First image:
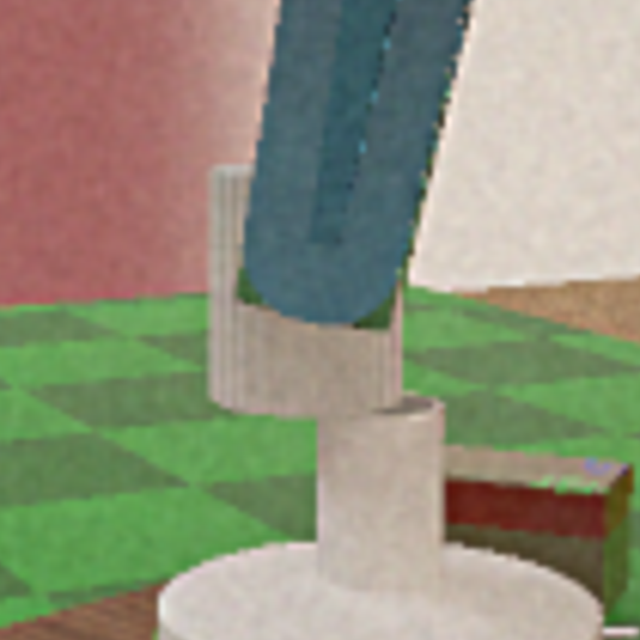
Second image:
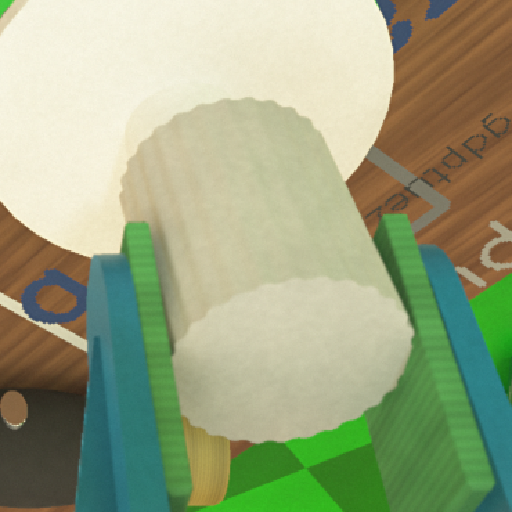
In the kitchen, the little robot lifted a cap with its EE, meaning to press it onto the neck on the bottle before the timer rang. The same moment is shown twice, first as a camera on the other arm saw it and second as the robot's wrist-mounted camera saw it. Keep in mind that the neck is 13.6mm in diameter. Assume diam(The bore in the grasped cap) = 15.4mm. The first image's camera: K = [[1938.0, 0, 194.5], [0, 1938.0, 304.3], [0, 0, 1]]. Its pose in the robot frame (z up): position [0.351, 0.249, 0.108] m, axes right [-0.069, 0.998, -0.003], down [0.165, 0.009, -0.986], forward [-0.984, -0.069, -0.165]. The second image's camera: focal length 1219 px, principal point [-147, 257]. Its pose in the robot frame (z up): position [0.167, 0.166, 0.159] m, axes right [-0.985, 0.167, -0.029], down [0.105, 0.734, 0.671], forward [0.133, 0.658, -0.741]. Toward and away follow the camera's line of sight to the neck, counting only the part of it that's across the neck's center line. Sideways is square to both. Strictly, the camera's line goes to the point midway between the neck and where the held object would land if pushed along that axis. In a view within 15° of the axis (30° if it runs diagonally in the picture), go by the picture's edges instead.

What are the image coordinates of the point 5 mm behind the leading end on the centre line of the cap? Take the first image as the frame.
[306, 353]

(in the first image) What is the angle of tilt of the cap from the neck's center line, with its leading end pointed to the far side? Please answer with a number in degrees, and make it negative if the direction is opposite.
-1

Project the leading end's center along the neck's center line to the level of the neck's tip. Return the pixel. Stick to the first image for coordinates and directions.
[305, 402]

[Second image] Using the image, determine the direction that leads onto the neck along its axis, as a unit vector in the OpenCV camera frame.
[0.03, -0.67, 0.74]

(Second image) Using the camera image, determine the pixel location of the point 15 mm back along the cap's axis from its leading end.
[259, 285]

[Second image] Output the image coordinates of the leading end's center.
[222, 182]

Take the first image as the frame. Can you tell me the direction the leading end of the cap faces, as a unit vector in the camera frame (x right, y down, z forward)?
[0.00, 0.99, 0.14]

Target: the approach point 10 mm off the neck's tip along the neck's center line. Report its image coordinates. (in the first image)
[381, 312]

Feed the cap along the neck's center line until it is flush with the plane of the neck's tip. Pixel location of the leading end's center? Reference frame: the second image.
[222, 179]

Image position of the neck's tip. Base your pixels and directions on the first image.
[380, 403]

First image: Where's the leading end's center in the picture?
[305, 398]

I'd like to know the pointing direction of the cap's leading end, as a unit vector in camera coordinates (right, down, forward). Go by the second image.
[0.01, -0.67, 0.74]

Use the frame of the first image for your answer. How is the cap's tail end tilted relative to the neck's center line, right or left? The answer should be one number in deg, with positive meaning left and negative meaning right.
0

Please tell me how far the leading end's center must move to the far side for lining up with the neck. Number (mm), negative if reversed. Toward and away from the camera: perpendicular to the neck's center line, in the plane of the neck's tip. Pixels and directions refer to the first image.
-0.4

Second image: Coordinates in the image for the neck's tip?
[215, 240]

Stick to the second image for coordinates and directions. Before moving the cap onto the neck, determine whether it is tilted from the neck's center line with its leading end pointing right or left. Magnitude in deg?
1 deg left

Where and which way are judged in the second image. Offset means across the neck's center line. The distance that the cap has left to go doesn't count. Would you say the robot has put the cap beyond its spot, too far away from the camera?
No

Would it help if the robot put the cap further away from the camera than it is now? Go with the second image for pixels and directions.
Yes
